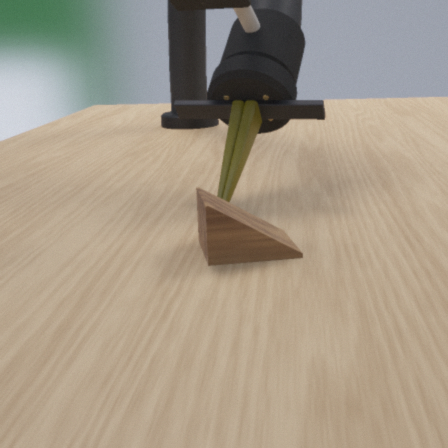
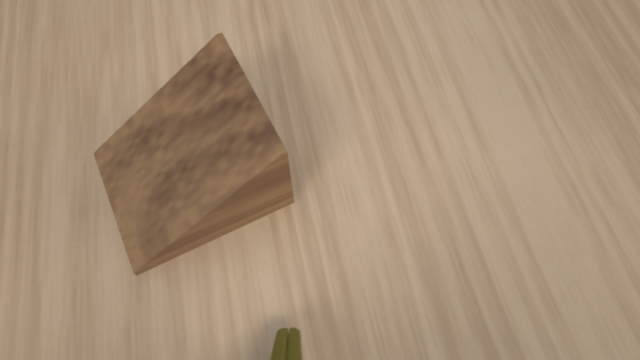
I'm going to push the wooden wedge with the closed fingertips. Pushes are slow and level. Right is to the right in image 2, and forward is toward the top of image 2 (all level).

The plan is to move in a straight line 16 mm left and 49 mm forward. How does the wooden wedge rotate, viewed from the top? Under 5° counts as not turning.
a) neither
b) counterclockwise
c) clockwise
b

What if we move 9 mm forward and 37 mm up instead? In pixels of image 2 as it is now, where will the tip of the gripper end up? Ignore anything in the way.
(280, 273)
